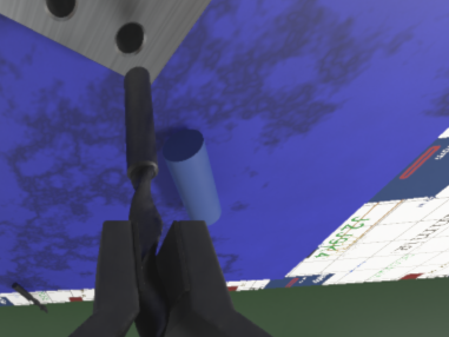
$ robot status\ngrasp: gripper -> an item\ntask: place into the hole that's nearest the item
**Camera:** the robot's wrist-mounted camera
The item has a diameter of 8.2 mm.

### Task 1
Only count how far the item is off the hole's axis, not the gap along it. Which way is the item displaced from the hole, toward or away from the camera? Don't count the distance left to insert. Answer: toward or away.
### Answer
away
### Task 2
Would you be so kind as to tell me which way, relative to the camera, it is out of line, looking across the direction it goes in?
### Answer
Away from the camera
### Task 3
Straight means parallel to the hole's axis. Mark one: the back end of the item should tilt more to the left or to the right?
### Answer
right
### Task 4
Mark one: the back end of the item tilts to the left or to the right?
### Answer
left
